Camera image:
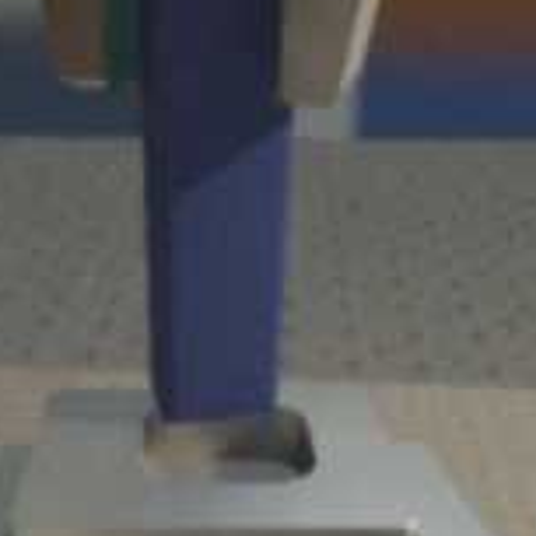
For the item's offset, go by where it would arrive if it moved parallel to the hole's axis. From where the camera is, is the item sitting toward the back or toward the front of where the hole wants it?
back
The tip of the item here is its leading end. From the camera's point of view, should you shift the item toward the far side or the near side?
The near side
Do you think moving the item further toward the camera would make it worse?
No
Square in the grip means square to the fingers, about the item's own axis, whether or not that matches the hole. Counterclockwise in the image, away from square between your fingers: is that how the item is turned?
Yes
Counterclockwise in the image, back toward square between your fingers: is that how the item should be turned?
No
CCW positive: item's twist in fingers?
+31°
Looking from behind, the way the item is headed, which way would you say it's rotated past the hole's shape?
Counterclockwise.
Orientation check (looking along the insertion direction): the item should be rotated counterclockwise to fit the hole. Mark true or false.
False
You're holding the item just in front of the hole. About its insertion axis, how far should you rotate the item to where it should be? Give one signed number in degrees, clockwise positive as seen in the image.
+12°
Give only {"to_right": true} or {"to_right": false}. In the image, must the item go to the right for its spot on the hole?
{"to_right": true}
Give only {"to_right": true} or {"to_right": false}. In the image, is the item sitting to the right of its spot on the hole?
{"to_right": false}
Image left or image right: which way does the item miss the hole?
Image left
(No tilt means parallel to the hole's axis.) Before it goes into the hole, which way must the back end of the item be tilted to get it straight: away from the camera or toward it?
The back end must be tilted 6° away from the camera.
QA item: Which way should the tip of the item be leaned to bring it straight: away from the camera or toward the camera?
The tip should be leaned 6° toward the camera.
